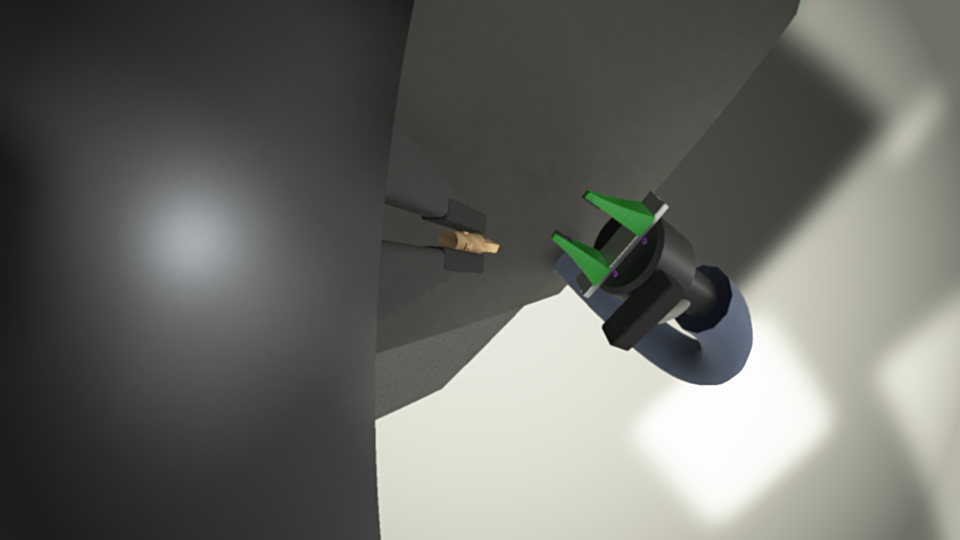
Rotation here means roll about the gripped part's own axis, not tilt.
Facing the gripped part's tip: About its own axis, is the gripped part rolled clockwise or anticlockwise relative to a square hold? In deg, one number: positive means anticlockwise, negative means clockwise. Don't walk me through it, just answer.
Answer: +22.8
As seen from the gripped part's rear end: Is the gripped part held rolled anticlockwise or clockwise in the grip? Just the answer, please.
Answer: clockwise
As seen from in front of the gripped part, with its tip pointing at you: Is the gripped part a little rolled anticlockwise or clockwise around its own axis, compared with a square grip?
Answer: anticlockwise
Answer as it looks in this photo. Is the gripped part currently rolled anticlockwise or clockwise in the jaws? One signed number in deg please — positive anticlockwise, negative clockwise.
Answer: -22.8
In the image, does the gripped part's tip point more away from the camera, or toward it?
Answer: away
